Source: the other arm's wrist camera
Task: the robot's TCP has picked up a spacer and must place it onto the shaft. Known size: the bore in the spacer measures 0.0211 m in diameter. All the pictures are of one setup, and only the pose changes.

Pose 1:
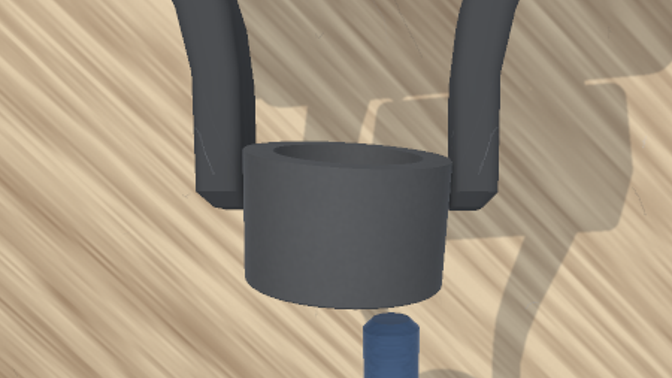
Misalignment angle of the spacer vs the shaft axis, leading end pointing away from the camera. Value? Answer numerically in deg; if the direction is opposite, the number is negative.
0

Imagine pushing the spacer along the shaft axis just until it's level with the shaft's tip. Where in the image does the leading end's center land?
(346, 333)

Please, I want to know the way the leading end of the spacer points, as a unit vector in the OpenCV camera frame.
[-0.06, 0.92, 0.38]

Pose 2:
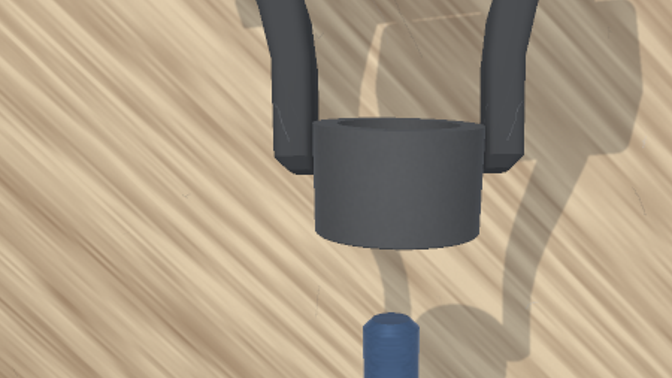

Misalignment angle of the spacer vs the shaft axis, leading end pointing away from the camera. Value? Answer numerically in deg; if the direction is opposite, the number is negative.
0

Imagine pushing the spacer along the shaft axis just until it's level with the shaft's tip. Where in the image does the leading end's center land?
(397, 289)

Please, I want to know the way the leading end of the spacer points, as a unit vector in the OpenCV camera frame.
[-0.02, 0.93, 0.38]

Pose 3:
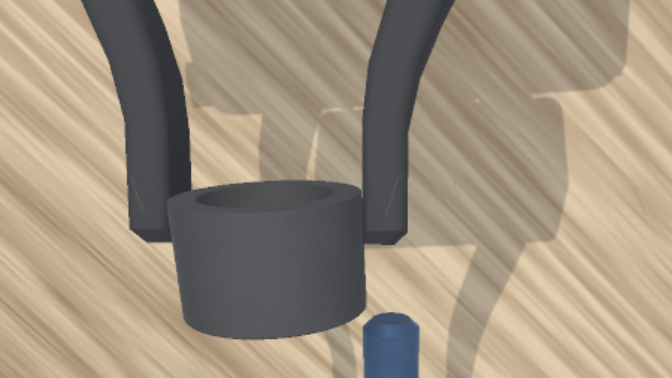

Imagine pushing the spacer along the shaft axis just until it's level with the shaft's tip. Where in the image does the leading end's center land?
(277, 319)

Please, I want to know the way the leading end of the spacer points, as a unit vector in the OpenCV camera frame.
[0.03, 0.93, 0.38]

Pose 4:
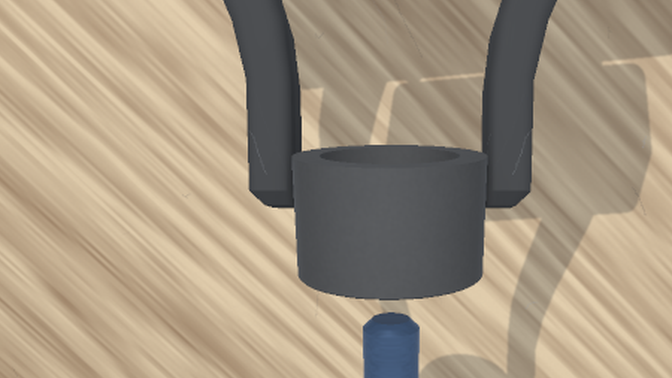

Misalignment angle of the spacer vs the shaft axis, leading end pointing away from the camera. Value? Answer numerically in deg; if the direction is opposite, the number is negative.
0

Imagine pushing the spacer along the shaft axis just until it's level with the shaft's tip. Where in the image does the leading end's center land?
(390, 318)

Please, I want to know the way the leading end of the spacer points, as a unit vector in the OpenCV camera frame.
[0.00, 0.93, 0.38]

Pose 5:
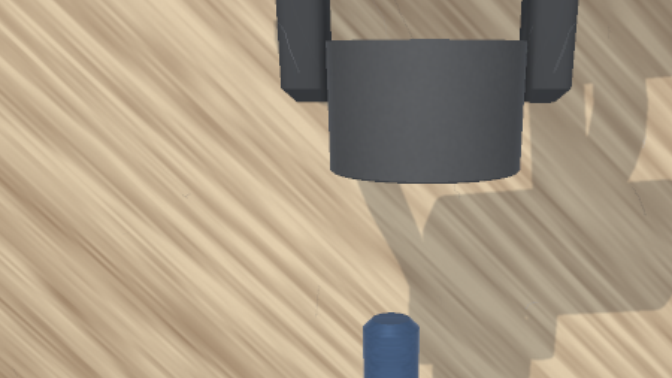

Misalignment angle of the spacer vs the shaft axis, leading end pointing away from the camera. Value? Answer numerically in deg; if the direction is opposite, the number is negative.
0

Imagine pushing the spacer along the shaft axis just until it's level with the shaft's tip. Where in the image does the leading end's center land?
(423, 312)

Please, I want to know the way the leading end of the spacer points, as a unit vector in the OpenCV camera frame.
[0.00, 0.93, 0.38]

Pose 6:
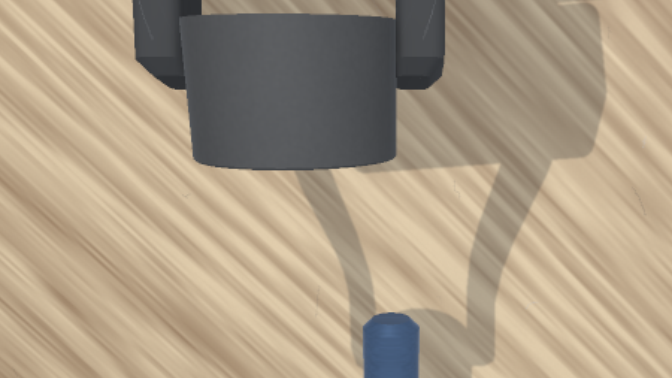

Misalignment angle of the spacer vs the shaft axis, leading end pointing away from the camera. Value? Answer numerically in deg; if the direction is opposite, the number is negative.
0

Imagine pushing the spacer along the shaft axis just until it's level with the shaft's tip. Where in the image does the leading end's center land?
(305, 325)

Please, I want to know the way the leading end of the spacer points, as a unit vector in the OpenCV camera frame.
[0.00, 0.93, 0.38]

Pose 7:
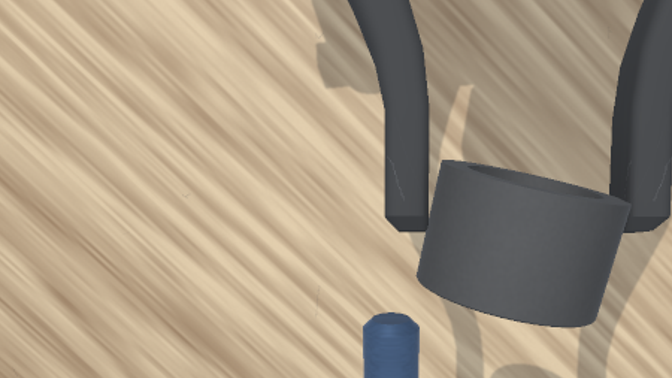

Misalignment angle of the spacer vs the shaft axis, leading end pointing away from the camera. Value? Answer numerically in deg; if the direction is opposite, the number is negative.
-3

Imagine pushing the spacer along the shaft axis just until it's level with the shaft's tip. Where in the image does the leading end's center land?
(503, 320)

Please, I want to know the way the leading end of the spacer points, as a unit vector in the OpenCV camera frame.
[-0.21, 0.92, 0.33]

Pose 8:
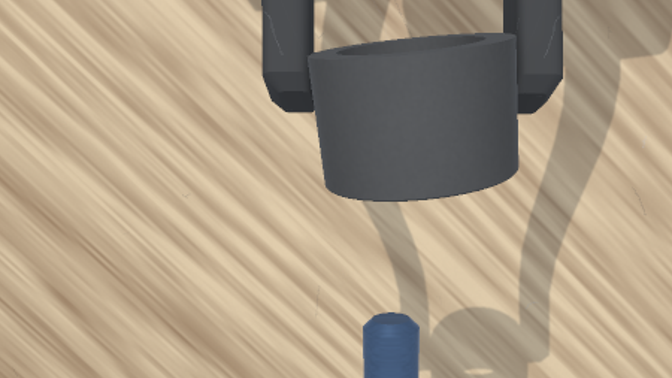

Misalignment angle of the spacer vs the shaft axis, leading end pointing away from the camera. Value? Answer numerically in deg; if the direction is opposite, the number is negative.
5

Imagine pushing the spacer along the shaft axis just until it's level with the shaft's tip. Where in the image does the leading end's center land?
(419, 318)

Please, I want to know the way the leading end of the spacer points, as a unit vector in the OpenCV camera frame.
[0.09, 0.89, 0.45]
